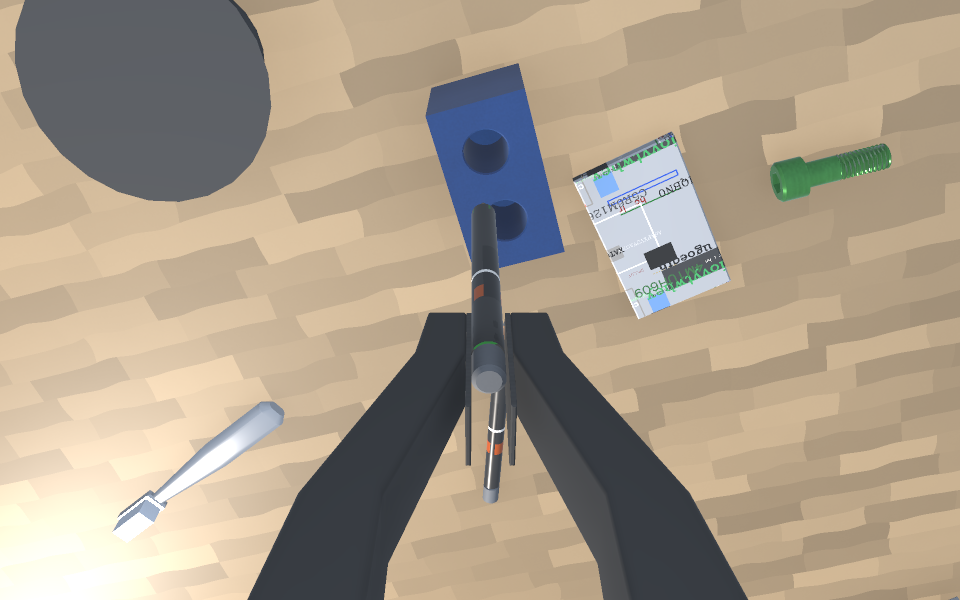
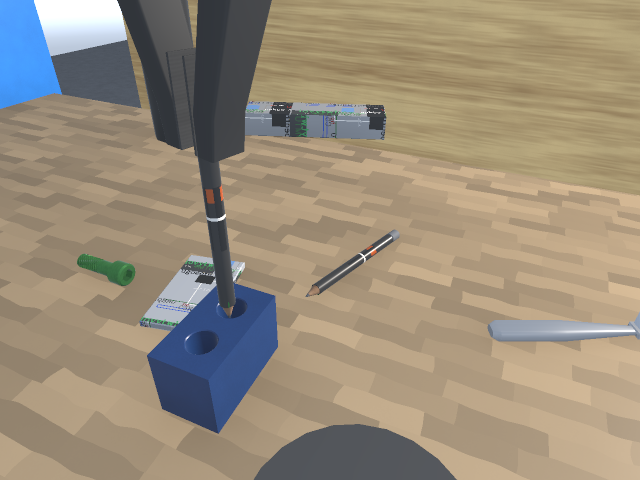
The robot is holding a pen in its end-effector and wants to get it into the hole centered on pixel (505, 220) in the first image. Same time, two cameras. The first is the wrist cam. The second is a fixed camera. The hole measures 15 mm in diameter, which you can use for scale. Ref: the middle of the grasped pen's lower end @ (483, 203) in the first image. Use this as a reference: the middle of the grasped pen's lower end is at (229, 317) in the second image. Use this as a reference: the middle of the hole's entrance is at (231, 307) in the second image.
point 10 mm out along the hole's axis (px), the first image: (506, 232)
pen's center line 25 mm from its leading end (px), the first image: (484, 233)
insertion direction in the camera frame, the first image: [0.00, -0.48, 0.88]
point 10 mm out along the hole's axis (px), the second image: (229, 292)
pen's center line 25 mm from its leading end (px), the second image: (224, 276)
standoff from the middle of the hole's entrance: 3.8 mm
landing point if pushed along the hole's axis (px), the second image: (230, 323)
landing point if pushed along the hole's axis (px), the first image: (483, 199)

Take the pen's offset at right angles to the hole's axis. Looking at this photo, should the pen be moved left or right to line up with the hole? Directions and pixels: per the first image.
It should be moved right.

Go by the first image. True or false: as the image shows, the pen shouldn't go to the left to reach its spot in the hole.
True

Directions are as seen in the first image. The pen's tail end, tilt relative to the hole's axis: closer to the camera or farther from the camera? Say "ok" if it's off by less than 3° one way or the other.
ok

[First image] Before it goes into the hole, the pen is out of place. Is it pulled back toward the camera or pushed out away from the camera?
Pulled back

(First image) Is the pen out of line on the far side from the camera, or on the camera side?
On the camera side, 8.5 mm.
